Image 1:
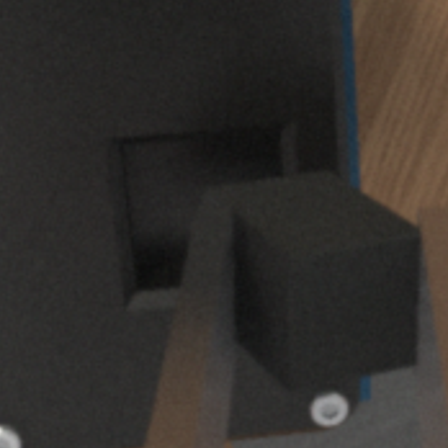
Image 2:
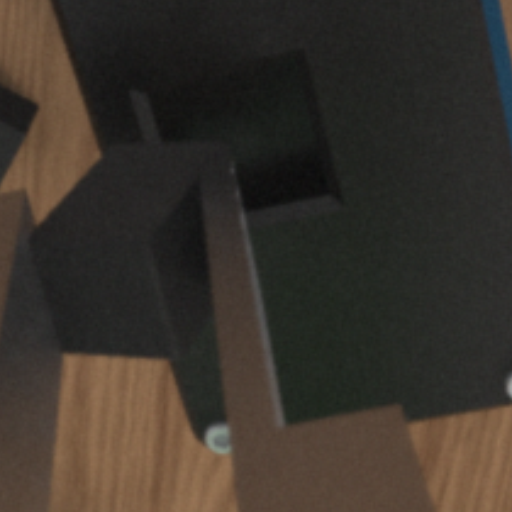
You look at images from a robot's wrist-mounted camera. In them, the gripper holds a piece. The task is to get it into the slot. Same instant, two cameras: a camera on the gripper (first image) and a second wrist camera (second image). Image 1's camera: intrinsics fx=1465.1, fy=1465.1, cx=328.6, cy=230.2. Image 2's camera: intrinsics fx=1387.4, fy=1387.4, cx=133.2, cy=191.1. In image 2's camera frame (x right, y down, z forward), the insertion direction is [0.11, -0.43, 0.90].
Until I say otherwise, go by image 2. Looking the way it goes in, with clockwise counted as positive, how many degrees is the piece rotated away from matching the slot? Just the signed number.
+4
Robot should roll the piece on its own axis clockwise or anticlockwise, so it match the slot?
anticlockwise
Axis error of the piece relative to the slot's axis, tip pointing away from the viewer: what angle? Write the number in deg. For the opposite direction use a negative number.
-9
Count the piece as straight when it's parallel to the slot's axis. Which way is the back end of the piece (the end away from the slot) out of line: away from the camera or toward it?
Away from the camera
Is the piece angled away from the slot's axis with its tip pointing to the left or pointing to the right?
right
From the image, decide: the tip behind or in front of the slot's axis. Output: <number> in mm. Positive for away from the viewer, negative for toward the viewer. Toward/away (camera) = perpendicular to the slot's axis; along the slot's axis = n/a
3.5
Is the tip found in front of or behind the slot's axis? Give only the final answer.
behind
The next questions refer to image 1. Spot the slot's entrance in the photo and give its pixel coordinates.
(207, 218)
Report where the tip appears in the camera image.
(267, 241)
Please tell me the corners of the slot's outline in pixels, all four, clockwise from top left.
(119, 150), (281, 136), (291, 282), (136, 297)
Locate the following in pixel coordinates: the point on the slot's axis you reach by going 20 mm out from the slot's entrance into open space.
(214, 272)
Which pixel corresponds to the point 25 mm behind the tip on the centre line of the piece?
(345, 302)
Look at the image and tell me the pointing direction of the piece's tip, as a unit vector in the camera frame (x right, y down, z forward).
[-0.43, -0.31, 0.85]
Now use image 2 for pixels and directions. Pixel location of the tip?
(183, 196)
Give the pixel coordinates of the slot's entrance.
(238, 149)
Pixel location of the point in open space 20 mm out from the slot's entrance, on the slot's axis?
(231, 205)
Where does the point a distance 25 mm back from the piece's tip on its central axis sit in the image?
(112, 287)
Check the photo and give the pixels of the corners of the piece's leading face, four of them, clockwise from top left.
(118, 145), (225, 143), (249, 247), (145, 245)
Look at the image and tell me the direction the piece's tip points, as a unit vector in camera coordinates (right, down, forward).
[0.41, -0.49, 0.77]
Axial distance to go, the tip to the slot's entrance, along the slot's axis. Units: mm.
12.0 mm
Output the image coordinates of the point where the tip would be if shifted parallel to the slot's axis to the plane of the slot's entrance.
(190, 163)
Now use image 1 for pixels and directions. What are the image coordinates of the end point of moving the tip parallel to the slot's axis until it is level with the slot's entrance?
(260, 210)
